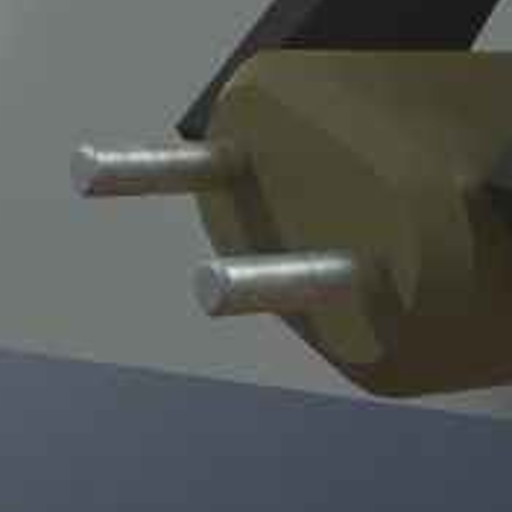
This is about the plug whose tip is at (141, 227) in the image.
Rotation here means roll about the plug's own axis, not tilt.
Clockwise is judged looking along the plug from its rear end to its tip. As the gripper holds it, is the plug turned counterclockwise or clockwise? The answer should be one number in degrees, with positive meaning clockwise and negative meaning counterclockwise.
-20
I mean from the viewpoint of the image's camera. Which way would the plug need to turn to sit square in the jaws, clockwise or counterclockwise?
counterclockwise
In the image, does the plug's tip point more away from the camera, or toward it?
toward
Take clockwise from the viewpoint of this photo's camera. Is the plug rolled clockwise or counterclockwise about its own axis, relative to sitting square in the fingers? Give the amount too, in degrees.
20° clockwise
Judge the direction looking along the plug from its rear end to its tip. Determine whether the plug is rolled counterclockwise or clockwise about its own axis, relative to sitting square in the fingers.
counterclockwise
